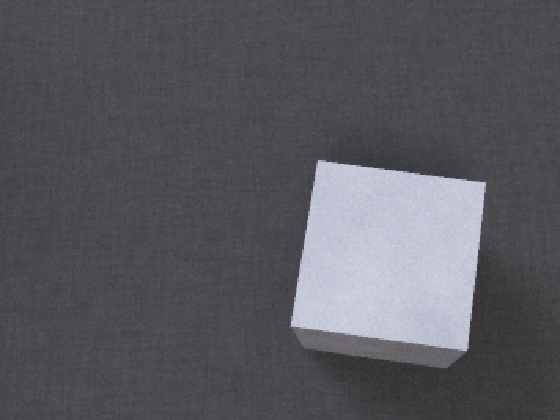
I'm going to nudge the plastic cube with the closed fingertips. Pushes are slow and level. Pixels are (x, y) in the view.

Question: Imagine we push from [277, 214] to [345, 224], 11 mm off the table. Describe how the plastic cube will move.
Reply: It slides, and turns clockwise by about 10° (seen from above).
